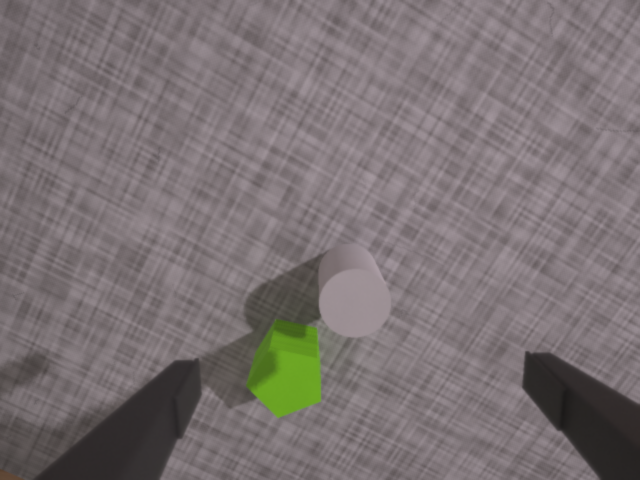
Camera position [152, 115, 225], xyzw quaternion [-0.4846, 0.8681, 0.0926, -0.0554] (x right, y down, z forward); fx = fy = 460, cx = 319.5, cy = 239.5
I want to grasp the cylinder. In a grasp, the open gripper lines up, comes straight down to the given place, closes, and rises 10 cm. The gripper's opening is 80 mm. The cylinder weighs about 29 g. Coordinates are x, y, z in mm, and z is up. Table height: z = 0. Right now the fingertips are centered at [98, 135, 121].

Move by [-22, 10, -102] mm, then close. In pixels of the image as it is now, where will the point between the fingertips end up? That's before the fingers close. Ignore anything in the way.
[346, 313]

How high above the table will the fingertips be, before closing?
19 mm

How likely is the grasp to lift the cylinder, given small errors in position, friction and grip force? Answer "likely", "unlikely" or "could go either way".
unlikely

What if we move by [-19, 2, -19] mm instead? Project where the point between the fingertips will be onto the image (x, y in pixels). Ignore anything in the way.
[382, 395]

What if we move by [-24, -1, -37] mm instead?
[389, 371]

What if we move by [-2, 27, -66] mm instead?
[291, 326]

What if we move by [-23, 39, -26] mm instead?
[286, 445]
